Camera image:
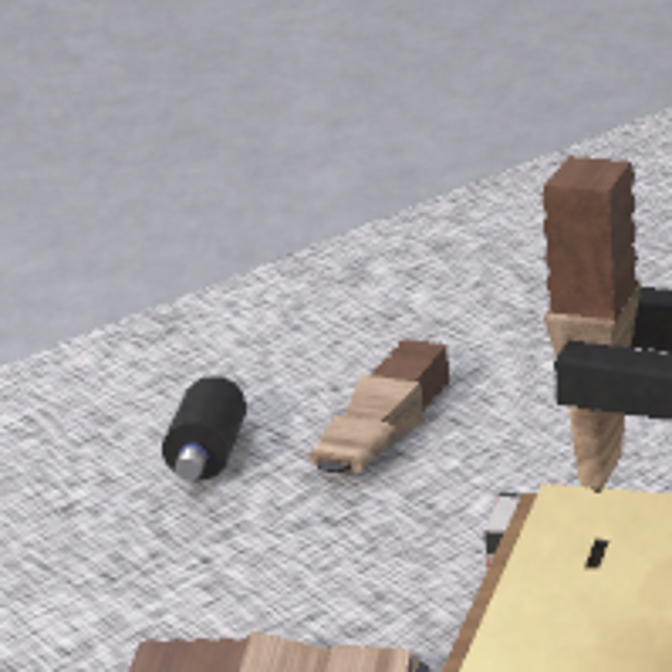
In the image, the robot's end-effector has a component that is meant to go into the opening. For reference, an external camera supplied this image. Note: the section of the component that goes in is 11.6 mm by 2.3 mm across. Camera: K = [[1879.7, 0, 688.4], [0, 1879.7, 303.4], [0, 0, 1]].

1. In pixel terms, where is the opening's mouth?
(597,554)

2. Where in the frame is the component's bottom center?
(601,486)

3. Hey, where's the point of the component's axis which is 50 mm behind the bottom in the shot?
(593,298)

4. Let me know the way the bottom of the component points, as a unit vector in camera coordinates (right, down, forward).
[0.02, 0.89, 0.46]

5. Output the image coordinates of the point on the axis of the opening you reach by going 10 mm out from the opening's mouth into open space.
(595,519)

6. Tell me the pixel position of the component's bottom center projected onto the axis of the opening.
(593,462)

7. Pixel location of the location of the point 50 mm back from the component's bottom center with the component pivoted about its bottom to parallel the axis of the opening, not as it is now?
(594,296)

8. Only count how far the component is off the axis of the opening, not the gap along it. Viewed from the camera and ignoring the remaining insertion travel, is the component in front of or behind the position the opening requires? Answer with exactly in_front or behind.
in_front

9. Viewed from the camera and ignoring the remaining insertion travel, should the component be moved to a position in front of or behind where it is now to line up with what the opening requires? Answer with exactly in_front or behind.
behind

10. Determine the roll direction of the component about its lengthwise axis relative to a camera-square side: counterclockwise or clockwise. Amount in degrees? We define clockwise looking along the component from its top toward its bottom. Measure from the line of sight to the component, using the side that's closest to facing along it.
Unclear from this view: probably between 38.0° clockwise and 8.0° clockwise. A closer look or another angle would help.

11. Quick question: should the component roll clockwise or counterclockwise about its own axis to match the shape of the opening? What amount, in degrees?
Can't tell exactly from this view: probably between 4.0° clockwise and 26.0° counterclockwise. I'd look again from closer, or from another side.

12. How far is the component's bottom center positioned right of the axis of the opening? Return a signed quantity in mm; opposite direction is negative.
2

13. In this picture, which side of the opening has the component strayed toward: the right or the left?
It has strayed toward the right.

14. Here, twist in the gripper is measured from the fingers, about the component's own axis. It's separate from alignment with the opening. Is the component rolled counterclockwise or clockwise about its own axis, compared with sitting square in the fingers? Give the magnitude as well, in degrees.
Can't tell exactly from this view: probably between 23.0° clockwise and 8.0° counterclockwise. I'd look again from closer, or from another side.

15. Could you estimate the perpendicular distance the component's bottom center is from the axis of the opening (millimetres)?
11 mm
